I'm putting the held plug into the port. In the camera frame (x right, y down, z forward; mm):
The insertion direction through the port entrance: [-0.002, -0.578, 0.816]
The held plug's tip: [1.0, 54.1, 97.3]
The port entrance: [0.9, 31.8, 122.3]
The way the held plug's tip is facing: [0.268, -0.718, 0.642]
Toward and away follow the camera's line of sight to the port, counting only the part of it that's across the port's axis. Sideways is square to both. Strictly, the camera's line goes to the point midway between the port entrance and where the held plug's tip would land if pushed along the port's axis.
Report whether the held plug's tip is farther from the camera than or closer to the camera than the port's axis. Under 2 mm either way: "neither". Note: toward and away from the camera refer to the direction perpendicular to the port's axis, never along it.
Farther

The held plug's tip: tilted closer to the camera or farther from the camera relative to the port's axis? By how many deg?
13 degrees closer

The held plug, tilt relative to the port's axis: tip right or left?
Right
